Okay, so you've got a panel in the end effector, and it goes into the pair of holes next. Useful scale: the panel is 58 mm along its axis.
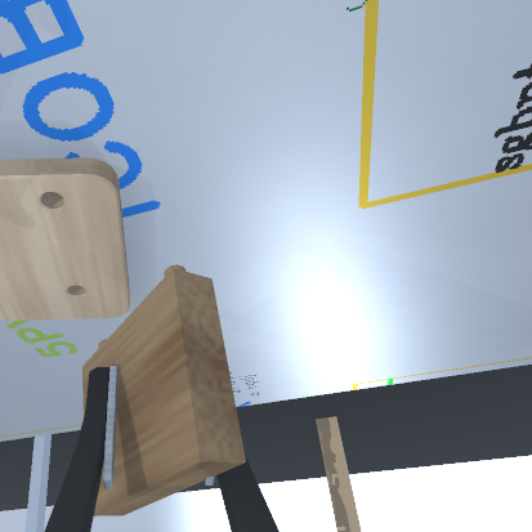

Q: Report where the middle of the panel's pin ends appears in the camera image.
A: (137, 310)
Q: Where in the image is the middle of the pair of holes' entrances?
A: (65, 252)
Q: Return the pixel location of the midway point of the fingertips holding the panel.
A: (156, 369)
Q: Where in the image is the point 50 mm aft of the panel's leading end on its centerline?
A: (151, 463)
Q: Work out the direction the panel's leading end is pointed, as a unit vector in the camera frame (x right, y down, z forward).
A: [-0.11, -0.87, 0.47]
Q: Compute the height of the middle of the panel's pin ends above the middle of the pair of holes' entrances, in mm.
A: 22.1 mm
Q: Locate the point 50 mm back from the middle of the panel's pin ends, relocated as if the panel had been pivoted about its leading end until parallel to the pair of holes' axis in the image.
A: (138, 463)
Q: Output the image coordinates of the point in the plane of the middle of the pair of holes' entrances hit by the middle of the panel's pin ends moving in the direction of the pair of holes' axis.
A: (136, 256)
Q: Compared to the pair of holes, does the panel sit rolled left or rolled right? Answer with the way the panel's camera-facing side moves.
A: Right
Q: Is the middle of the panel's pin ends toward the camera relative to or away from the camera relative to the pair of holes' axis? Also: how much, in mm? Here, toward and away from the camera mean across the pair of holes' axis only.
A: Away, 0.3 mm
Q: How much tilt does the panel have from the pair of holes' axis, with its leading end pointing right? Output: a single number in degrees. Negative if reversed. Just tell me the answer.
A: -4.2
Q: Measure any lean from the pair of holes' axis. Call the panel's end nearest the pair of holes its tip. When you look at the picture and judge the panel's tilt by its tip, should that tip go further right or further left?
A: The tip should go further right.
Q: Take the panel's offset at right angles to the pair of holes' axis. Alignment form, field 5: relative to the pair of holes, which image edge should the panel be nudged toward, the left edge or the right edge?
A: Left edge
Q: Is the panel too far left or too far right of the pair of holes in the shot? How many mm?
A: Right, 24.3 mm
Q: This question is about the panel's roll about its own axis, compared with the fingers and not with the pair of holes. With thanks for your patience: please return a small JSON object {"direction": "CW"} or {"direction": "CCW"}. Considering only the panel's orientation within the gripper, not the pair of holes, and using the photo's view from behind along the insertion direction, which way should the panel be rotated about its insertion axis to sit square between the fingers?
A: {"direction": "CCW"}
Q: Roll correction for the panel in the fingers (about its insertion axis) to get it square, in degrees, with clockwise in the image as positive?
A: -30.4°
